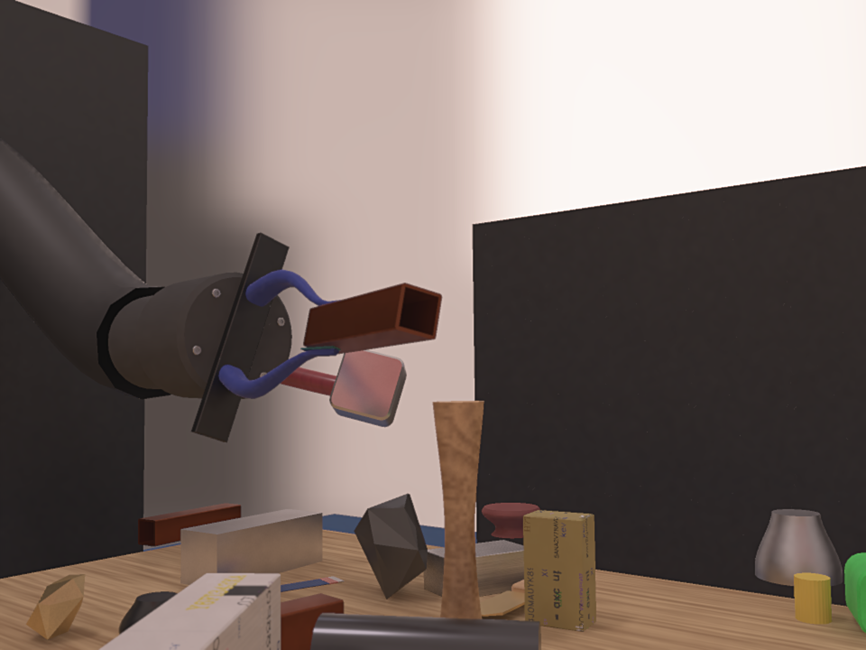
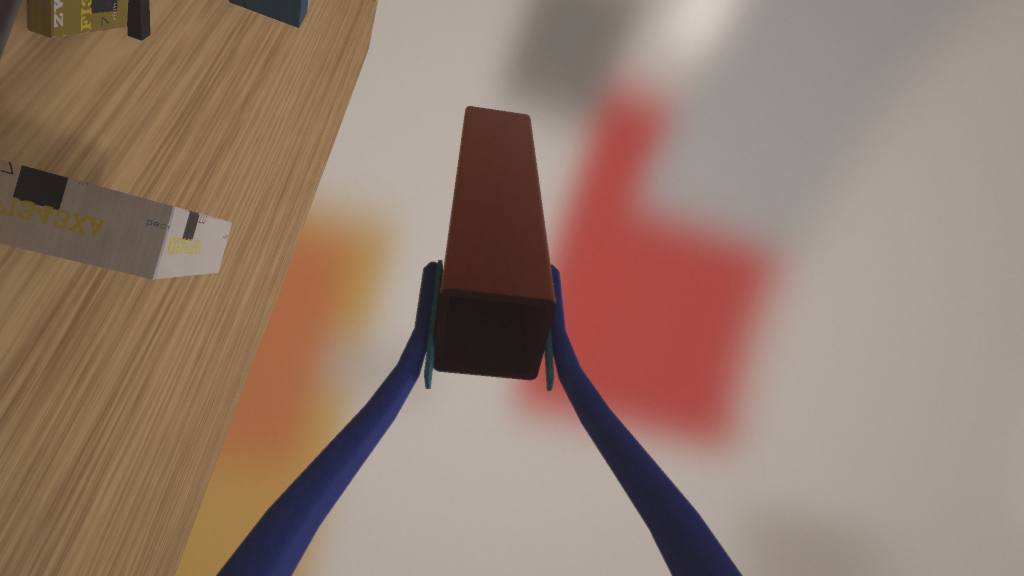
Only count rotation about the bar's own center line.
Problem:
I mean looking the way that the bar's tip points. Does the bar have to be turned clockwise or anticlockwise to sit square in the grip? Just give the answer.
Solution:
anticlockwise
